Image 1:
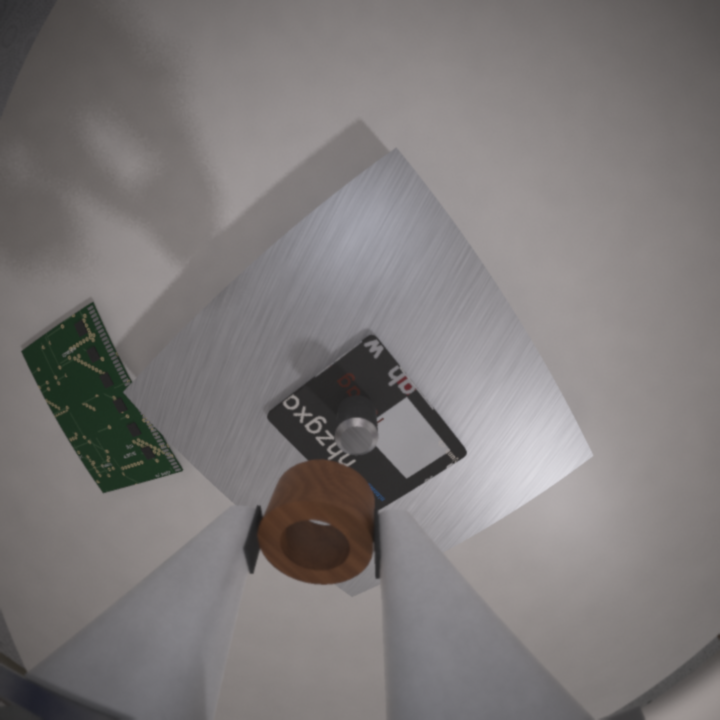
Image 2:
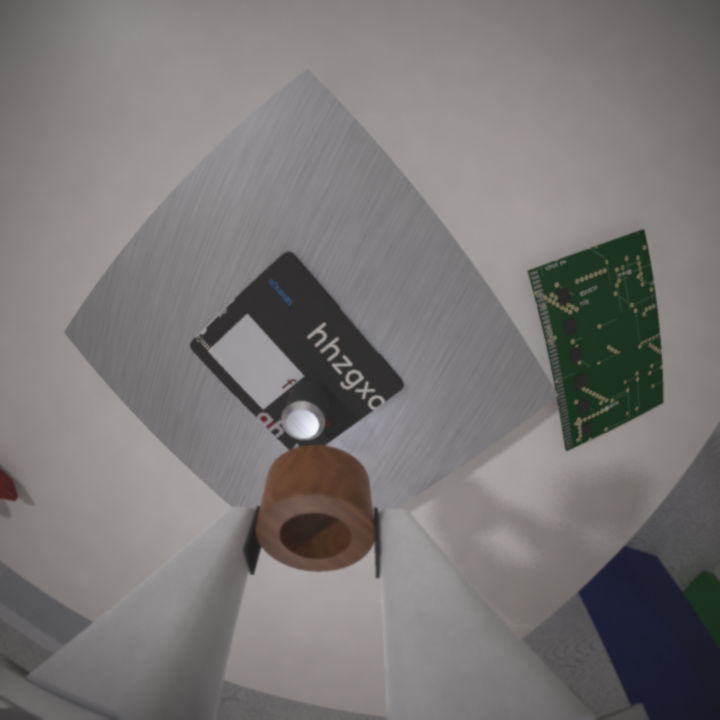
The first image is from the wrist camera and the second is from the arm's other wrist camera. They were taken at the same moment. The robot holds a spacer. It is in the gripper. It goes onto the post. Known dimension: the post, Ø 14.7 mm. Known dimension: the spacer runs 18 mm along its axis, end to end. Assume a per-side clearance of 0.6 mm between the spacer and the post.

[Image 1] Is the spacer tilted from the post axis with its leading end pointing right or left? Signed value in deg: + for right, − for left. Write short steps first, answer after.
Leading end at (324,501)
10 mm back along its center line: (319,525)
If it were straight, that would be at (321,527)
The difference has a component of 2.2 px left
At about 4.16 px/mm, that's 2.2 / 4.16 = 0.5 mm
Its tail end leans asin(0.5 / 10) = 3° that way, so its leading end points right
Answer: +3
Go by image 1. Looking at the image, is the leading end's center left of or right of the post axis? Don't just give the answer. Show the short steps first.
Leading end at (324,501), post at (356,440)
Gap along the axis ≈ 32.4 mm
Pushed straight on, it lands at (331,439)
Its miss has a component of 24.8 px left
Scale that way ≈ 3.02 px/mm
Offset = 24.8 / 3.02 = 8.2 mm
Answer: Left
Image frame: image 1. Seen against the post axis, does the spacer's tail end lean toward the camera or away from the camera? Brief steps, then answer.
Leading end at (324,501)
10 mm back along its center line: (319,525)
If it were straight, that would be at (321,527)
The difference has a component of 1.8 px toward the camera
At about 2.91 px/mm, that's 1.8 / 2.91 = 0.6 mm
Its tail end leans asin(0.6 / 10) = 3° that way, so its leading end points away from the camera
Answer: Toward
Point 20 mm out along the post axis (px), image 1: (355,475)
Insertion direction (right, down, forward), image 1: [0.00, -0.34, 0.94]
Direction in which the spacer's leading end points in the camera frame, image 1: [0.05, -0.27, 0.96]
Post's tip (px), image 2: (302,424)
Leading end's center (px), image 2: (318,485)
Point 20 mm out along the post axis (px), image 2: (293,457)
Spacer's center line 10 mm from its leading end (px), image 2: (316,513)
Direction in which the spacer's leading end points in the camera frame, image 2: [-0.05, -0.39, 0.92]
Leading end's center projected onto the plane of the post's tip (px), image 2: (327,424)
